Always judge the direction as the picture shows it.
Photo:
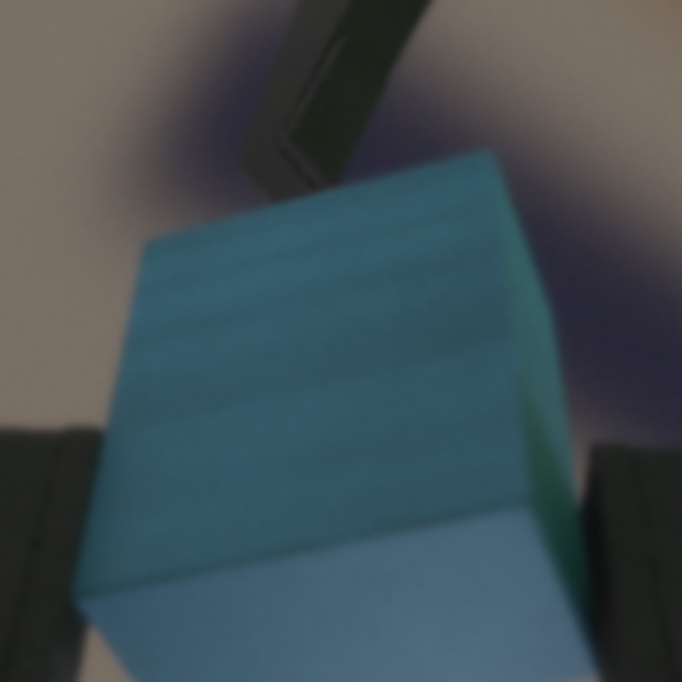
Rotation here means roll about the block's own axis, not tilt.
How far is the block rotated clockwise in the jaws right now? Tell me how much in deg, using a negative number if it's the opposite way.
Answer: -20
